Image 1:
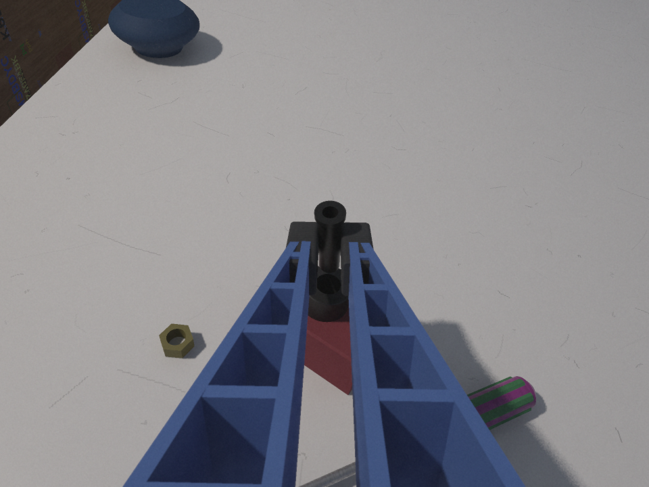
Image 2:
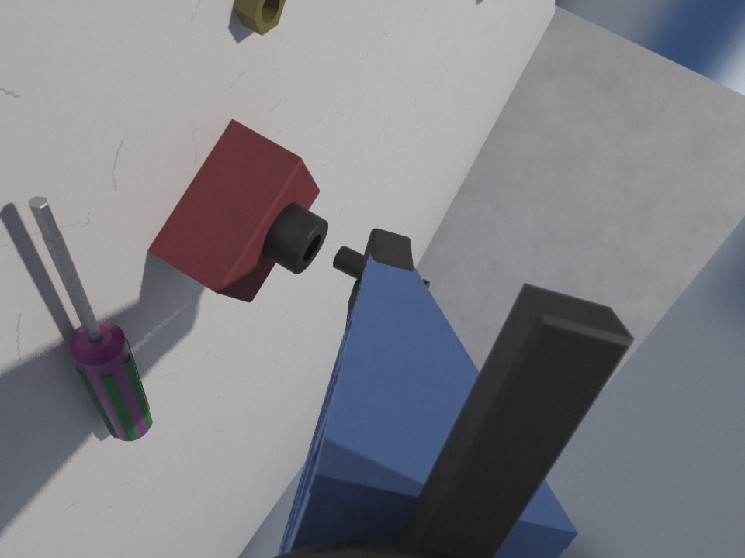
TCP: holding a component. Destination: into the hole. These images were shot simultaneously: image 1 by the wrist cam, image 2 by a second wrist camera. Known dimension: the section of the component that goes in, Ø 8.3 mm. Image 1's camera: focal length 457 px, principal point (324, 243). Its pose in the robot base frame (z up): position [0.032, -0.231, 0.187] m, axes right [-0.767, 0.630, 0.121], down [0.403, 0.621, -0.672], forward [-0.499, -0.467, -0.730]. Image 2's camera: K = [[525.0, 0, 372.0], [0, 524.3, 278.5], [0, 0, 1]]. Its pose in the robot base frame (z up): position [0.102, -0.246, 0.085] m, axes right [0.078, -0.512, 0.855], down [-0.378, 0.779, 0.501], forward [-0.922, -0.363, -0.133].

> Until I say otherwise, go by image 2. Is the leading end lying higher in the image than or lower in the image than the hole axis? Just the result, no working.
higher
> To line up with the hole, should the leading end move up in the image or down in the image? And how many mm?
down, 2.1 mm
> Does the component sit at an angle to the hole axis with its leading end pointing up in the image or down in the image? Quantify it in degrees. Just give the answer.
down, 3.9 degrees
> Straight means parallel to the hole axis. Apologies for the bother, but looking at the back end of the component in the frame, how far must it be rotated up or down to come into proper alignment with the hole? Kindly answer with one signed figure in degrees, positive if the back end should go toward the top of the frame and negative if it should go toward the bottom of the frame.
-3.9°
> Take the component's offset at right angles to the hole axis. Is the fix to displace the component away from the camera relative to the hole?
No
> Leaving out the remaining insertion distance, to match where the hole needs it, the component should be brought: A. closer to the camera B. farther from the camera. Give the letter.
A
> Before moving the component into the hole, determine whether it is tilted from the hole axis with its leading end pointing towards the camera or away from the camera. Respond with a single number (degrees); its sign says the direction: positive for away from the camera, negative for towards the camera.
7.1
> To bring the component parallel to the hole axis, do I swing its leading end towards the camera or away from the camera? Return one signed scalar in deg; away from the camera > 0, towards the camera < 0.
-7.1
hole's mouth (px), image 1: (328, 283)
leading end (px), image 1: (329, 264)
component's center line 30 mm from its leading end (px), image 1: (330, 214)
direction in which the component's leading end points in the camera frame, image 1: [0.00, 0.62, 0.78]
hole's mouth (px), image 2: (312, 248)
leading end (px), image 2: (339, 256)
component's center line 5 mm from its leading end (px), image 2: (352, 263)
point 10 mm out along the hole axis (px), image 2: (337, 263)
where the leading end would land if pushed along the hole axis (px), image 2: (316, 243)
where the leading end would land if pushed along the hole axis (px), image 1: (326, 278)
